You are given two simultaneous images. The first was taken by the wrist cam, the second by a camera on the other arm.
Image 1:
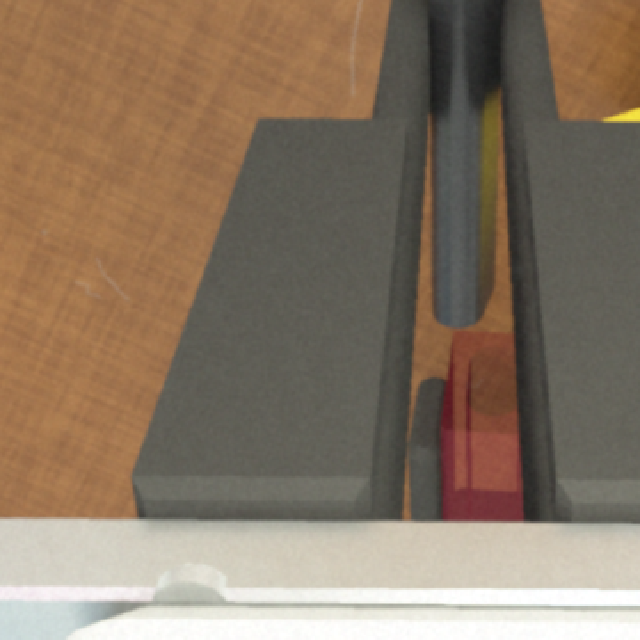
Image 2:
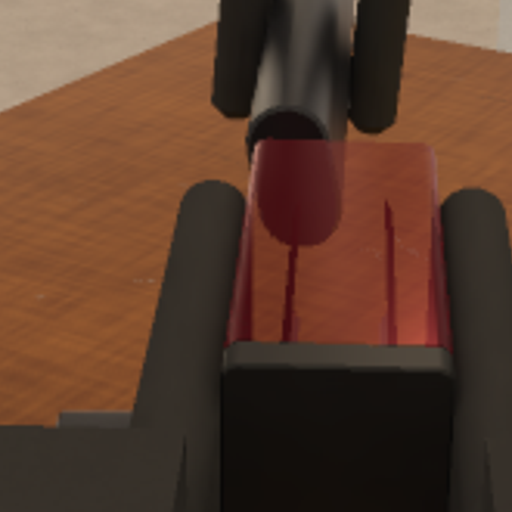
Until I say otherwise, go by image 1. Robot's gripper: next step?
Turn the gripped piece 12 degrees counterclockwise, as seen from its rear end. Shift the gripped piece 5.1 mm right. Then push it straight in.
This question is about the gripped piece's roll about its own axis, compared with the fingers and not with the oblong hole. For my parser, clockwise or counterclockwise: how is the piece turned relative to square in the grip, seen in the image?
clockwise
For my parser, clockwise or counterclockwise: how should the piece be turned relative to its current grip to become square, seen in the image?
counterclockwise
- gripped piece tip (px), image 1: x=464, y=299
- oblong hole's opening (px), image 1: x=494, y=379
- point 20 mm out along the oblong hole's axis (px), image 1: x=494, y=287
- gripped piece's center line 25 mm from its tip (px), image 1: x=465, y=171
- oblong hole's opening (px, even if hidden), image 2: x=341, y=259
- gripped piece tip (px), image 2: x=294, y=178
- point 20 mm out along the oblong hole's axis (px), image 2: x=343, y=178
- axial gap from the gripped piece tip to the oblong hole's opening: 17.9 mm
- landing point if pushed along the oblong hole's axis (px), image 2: x=287, y=251
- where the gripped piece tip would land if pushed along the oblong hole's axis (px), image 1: x=464, y=380
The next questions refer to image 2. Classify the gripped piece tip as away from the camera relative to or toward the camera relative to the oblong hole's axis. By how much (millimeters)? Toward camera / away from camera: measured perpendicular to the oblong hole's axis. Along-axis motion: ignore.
0.5 mm toward
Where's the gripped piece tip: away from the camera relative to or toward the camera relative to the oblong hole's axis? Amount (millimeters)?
0.5 mm toward
